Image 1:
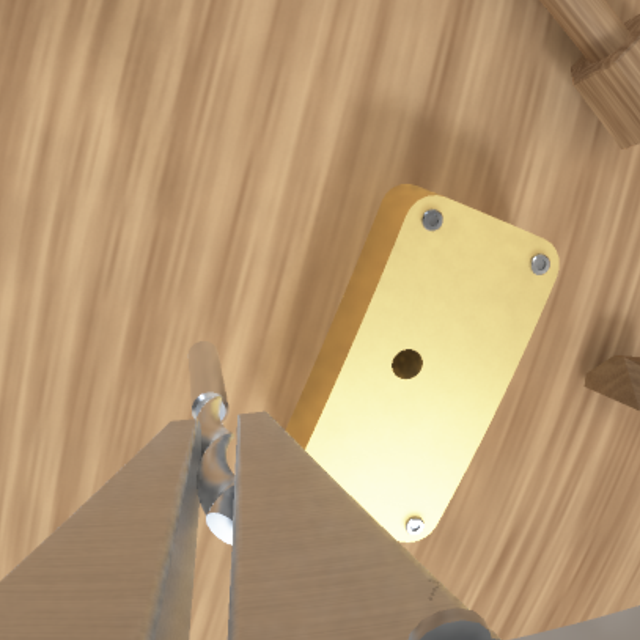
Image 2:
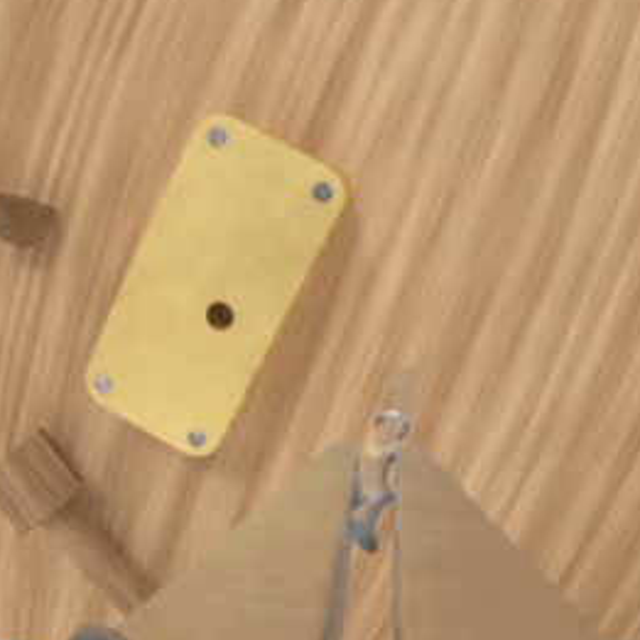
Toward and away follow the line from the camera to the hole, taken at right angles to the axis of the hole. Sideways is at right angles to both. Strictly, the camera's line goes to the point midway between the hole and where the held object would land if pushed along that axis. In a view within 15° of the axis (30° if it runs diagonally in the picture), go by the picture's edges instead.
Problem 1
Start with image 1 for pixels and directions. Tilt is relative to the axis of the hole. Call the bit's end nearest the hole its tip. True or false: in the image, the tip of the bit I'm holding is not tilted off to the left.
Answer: False
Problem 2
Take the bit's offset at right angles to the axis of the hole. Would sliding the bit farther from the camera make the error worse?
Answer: No
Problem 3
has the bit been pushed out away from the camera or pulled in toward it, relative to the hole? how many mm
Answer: pulled in toward the camera, 17.5 mm
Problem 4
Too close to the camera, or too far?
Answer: Too close.
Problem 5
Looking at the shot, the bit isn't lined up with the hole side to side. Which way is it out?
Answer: Left
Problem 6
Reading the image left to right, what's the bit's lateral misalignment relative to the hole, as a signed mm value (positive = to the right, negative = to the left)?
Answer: -40.5 mm
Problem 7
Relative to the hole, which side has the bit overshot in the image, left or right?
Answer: Left
